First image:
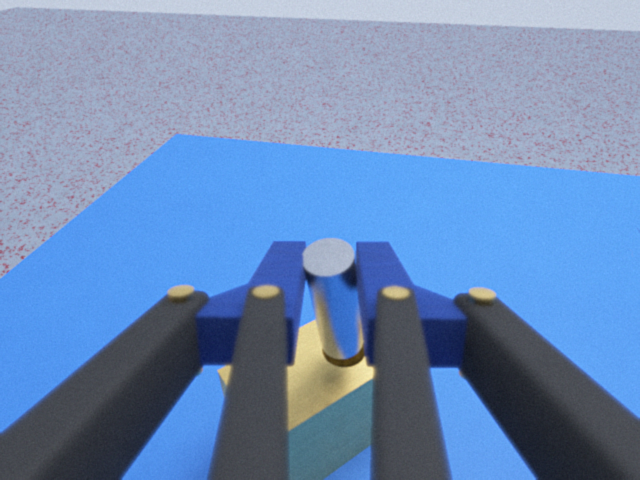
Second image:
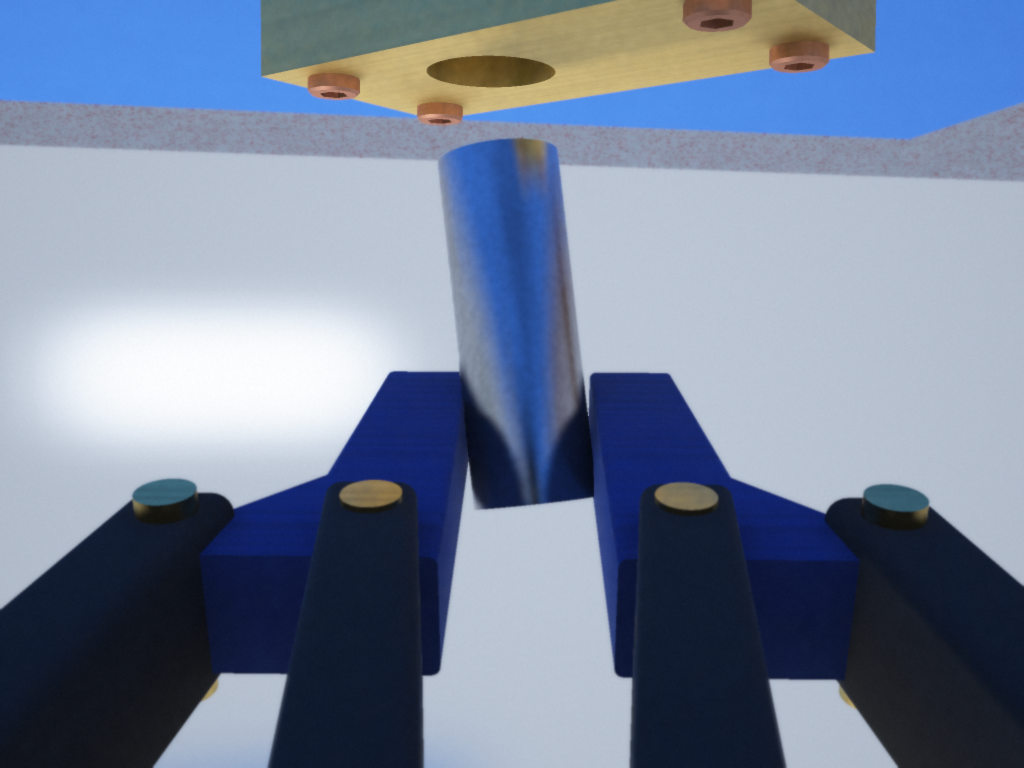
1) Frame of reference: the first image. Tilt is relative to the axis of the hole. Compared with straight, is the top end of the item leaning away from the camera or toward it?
Toward
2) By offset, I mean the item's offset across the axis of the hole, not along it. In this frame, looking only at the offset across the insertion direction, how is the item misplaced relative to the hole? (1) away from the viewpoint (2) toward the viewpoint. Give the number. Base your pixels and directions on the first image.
2
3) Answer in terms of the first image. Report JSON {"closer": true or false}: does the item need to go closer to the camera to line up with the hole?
{"closer": false}
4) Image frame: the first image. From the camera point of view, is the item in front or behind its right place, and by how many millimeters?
In front, 4.8 mm
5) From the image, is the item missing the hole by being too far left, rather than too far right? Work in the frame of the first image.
Yes
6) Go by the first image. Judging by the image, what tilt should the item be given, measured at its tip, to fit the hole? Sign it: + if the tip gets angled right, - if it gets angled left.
-6.3°
